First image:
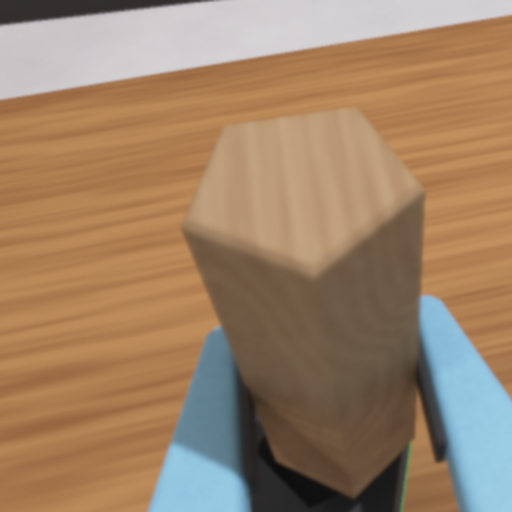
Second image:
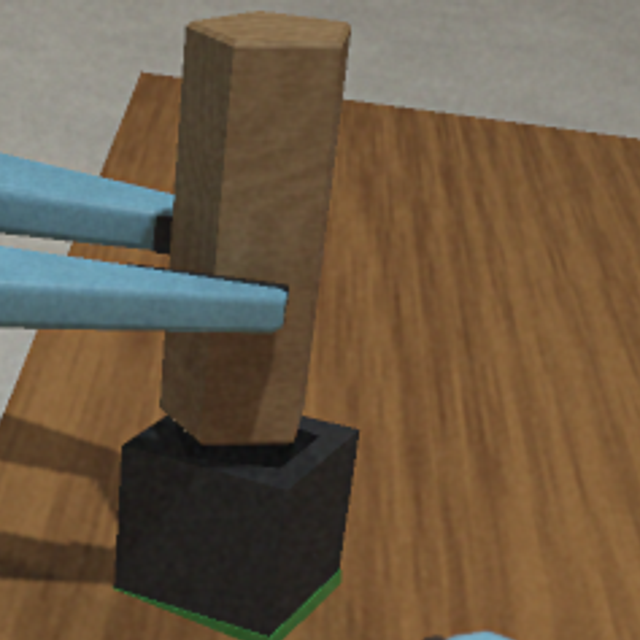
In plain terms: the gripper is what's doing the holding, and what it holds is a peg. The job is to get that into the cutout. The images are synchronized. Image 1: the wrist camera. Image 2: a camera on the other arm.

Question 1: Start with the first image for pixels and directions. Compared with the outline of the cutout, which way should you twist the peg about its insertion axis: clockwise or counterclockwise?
Twist it clockwise.
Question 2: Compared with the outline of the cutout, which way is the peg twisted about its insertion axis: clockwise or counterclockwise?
It's twisted counterclockwise.
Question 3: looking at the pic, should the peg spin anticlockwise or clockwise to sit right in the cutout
clockwise
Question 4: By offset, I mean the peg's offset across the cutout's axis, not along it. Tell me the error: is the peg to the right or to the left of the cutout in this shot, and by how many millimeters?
To the right, 3.8 millimeters
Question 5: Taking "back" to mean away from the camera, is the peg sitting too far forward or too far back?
too far forward
